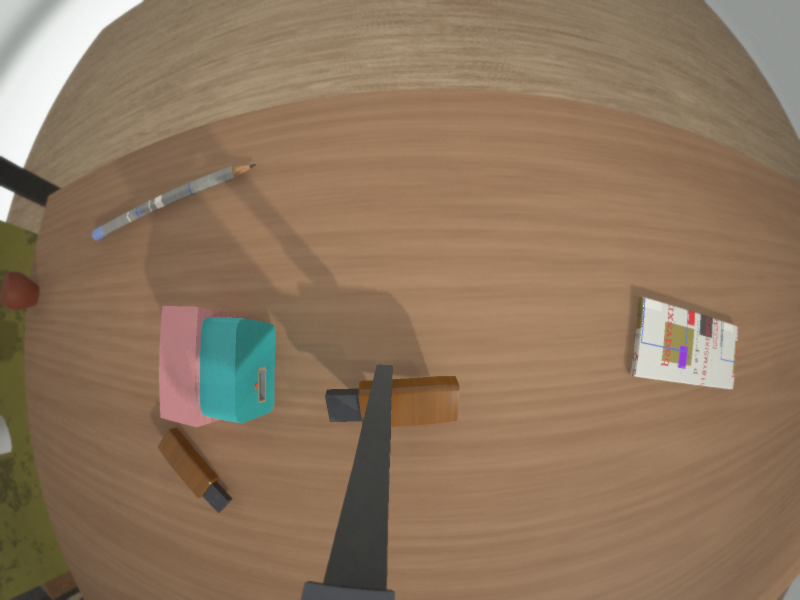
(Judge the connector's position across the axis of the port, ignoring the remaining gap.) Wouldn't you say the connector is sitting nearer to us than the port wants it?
Yes
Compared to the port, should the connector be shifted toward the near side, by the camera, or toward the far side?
Toward the far side, 3.0 mm.
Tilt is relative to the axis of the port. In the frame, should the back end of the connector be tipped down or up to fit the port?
down
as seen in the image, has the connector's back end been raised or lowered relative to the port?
it's been raised.
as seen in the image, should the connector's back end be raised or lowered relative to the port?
it should be lowered.
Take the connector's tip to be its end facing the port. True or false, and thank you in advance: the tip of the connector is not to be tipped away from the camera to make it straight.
False
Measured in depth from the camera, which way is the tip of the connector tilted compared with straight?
Toward the camera
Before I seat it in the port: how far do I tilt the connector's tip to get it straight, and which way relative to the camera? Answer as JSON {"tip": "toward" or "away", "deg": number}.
{"tip": "away", "deg": 5}
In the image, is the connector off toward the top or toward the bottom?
Bottom
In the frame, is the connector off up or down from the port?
down
